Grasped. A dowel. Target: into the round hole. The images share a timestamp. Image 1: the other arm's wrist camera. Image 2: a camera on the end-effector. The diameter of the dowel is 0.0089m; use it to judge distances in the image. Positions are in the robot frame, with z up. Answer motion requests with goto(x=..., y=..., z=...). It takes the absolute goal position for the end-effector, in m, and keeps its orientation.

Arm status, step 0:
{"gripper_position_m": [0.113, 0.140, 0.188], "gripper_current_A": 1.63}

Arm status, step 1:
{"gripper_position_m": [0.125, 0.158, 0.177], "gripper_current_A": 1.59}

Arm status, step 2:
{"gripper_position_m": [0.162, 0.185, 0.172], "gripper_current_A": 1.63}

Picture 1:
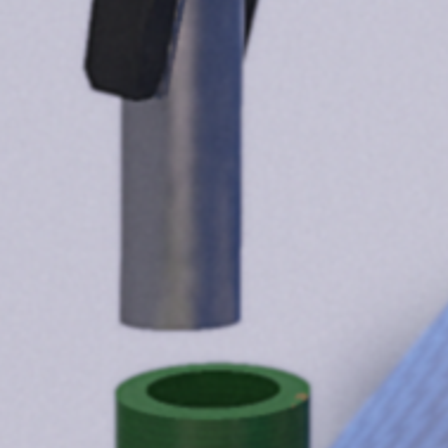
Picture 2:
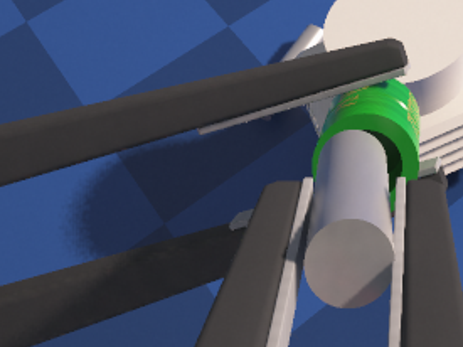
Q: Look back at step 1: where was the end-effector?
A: [0.125, 0.158, 0.177]
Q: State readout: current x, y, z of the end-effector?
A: [0.162, 0.185, 0.172]
